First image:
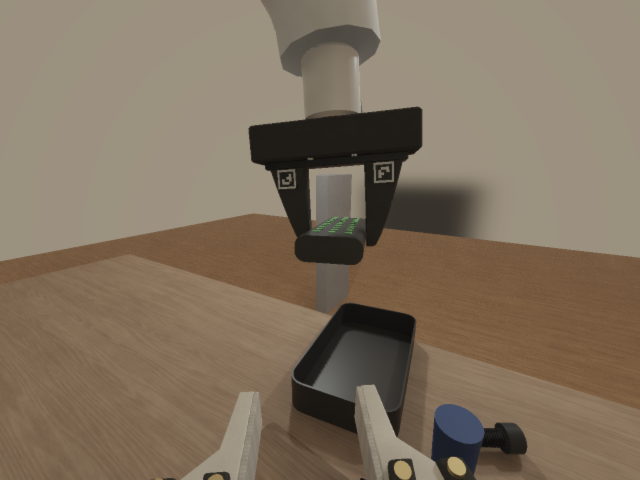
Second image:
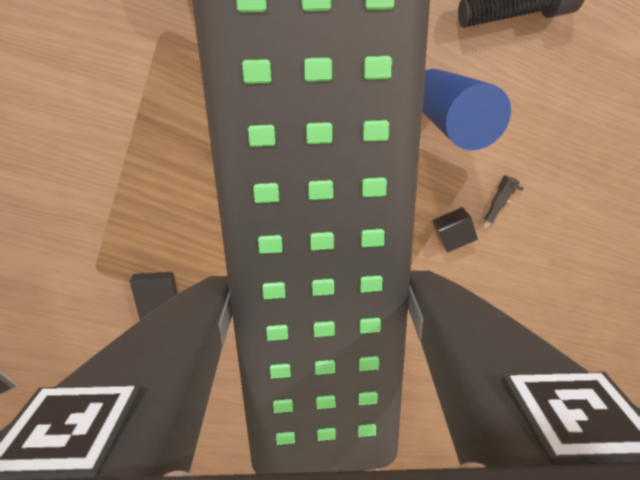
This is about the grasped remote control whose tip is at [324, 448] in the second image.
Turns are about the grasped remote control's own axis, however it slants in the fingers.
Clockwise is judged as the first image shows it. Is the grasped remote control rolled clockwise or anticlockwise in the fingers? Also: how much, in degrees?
5 degrees clockwise
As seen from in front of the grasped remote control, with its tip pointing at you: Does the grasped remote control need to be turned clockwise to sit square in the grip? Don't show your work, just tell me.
no
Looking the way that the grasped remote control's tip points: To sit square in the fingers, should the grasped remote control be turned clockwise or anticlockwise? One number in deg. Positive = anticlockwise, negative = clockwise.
-5
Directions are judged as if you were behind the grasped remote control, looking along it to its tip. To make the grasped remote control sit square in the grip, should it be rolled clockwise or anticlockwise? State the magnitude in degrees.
5 degrees clockwise
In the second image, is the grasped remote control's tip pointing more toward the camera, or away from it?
away
